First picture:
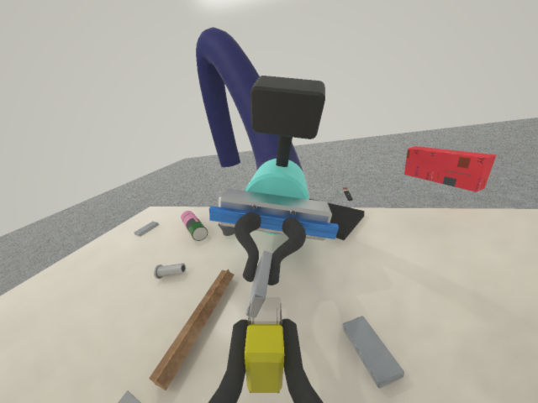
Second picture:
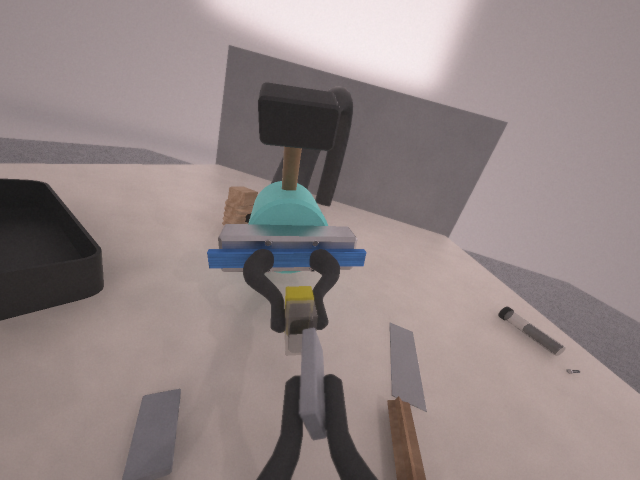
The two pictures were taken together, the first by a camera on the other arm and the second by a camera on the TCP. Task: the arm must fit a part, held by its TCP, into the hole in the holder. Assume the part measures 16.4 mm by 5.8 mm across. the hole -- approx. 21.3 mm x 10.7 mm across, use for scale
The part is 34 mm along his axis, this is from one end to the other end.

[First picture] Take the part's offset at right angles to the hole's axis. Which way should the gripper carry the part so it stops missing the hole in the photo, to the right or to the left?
It should carry it to the right.
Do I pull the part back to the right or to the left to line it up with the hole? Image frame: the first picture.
right
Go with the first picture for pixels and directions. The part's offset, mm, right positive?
-5.2 mm
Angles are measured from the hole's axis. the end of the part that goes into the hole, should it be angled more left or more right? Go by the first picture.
right
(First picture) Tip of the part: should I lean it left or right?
Right.
